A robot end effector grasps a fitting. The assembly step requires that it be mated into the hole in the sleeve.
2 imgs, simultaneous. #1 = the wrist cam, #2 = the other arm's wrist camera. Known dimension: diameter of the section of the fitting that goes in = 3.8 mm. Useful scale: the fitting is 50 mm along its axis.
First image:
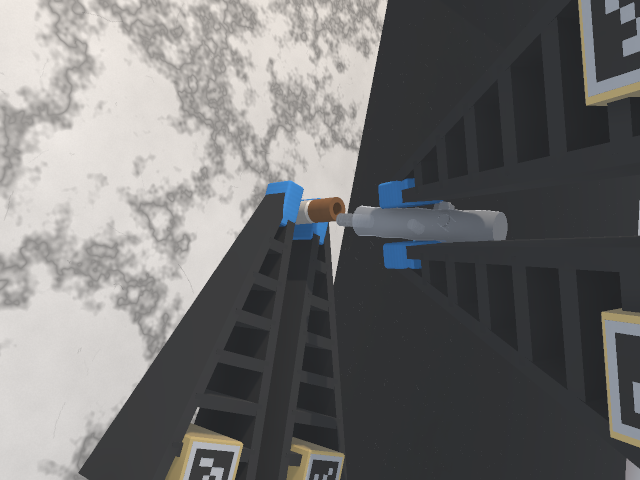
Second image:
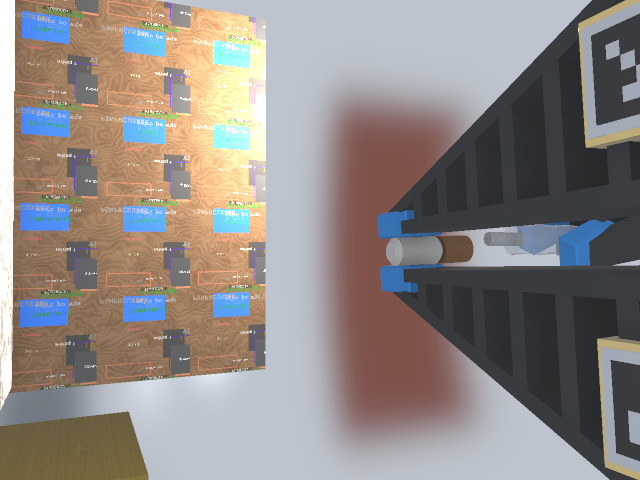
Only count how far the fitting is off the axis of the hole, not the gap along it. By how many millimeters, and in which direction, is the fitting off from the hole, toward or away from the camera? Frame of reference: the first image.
4.1 mm toward the camera
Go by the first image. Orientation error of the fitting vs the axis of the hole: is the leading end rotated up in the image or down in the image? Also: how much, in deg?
6 deg up
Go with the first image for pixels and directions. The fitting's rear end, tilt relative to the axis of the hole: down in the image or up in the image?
Down
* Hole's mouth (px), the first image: [337, 209]
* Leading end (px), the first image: [340, 219]
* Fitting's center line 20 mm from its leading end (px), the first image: [396, 222]
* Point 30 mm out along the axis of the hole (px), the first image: [421, 200]
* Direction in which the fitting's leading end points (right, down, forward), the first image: [-0.74, -0.07, 0.67]
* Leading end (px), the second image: [487, 238]
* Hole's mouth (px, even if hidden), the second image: [464, 248]
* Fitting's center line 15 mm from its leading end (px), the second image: [532, 239]
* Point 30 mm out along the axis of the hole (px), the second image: [544, 244]
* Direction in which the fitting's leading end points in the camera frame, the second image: [-0.95, -0.01, -0.32]
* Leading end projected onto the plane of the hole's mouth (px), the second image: [475, 239]
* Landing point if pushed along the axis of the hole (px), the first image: [329, 220]
